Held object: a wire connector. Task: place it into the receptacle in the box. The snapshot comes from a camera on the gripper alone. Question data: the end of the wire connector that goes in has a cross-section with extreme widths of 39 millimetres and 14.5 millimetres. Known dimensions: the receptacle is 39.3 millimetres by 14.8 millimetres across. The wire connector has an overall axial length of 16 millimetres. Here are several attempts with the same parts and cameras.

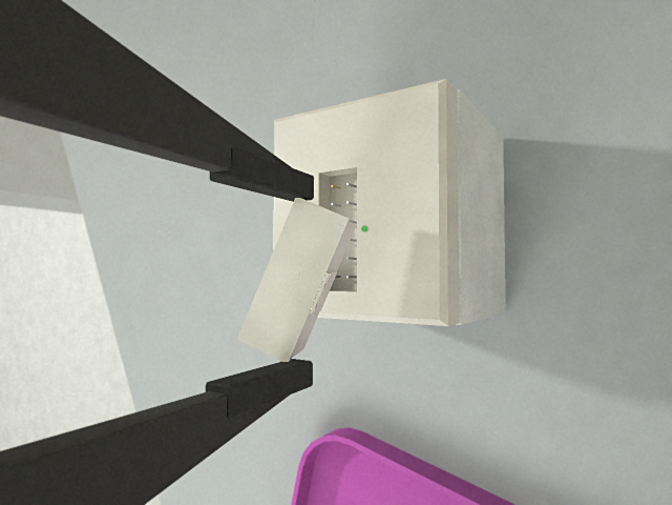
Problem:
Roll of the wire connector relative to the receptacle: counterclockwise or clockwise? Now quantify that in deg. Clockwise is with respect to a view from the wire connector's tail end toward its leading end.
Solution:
Clockwise, 24 deg
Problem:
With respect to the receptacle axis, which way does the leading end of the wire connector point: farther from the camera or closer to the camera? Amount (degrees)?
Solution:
Farther, 22 deg
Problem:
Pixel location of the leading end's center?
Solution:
(307, 277)
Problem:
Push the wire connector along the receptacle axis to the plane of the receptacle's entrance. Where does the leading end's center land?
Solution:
(337, 277)
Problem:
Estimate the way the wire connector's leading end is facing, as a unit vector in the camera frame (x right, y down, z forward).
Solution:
[0.20, 0.01, 0.98]

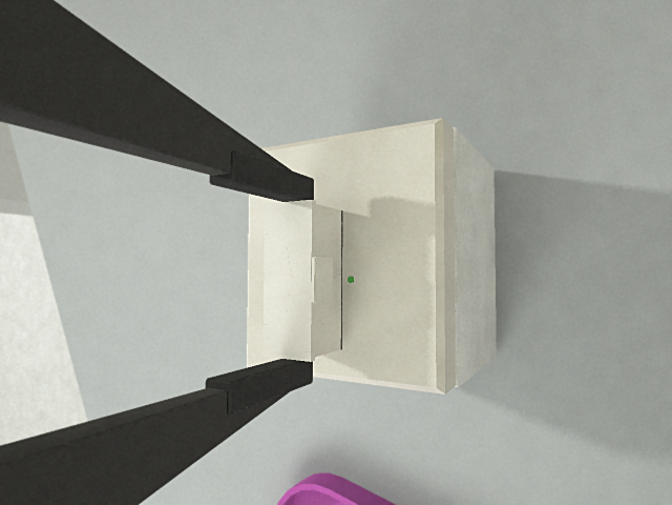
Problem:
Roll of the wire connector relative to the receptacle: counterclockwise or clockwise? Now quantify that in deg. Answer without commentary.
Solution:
0 deg
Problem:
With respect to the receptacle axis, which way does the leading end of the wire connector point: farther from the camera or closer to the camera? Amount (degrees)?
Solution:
0 deg
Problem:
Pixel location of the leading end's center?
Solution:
(319, 279)
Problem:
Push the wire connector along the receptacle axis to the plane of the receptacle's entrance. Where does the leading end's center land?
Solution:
(320, 279)
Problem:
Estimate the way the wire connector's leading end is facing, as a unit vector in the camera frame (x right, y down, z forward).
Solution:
[0.49, 0.05, 0.87]

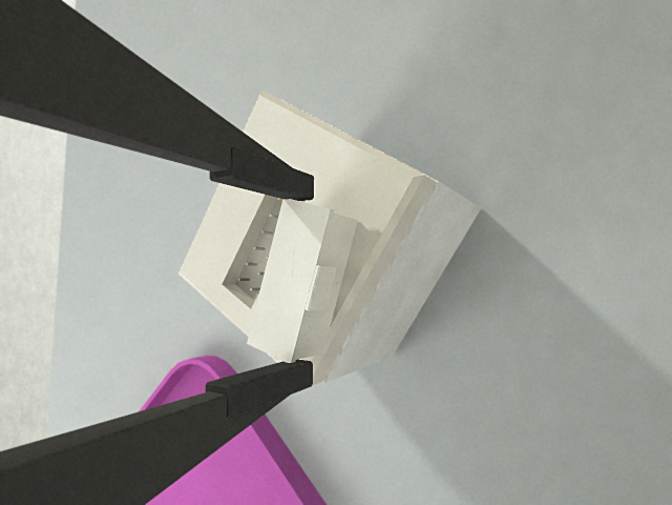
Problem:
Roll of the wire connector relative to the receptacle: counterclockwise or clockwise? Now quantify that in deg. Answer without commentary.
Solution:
Counterclockwise, 16 deg
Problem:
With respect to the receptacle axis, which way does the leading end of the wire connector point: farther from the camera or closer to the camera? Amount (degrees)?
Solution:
0 deg
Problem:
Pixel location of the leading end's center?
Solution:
(319, 280)
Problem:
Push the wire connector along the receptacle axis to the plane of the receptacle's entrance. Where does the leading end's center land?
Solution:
(321, 280)
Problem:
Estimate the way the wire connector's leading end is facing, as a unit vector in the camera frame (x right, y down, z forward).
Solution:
[0.49, 0.07, 0.87]
